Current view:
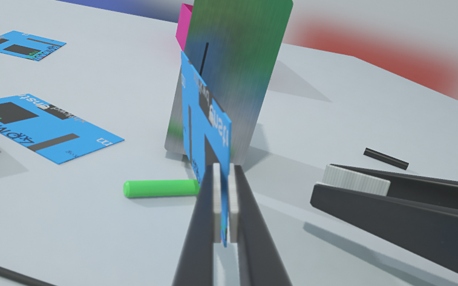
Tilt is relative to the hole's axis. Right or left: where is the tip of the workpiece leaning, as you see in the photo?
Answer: left
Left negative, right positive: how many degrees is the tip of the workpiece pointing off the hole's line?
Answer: -15°
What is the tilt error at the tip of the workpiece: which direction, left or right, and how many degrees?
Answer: Left, 15°
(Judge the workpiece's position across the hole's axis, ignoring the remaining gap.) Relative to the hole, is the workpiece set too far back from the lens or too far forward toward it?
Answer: Too far back from the lens, 3 mm.
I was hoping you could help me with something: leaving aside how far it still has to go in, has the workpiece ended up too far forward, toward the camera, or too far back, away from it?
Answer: back
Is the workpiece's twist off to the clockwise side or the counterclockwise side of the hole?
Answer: counterclockwise
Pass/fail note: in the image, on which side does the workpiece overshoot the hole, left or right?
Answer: Left
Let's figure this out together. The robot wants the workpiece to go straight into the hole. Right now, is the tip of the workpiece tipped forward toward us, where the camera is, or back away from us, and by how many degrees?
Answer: Forward toward us, 2 degrees.
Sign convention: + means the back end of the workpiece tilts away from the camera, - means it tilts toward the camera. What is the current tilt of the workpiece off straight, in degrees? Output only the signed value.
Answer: +2
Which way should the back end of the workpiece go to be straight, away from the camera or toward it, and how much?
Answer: Toward the camera, 2 degrees.
